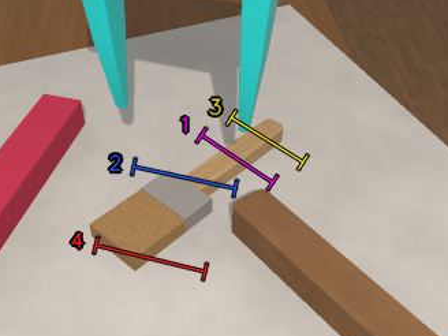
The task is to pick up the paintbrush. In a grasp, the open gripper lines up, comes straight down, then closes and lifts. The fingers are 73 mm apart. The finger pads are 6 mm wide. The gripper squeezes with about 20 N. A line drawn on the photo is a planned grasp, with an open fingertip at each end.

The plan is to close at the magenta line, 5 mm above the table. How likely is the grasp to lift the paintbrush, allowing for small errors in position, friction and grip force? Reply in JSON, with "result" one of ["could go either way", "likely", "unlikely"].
{"result": "likely"}
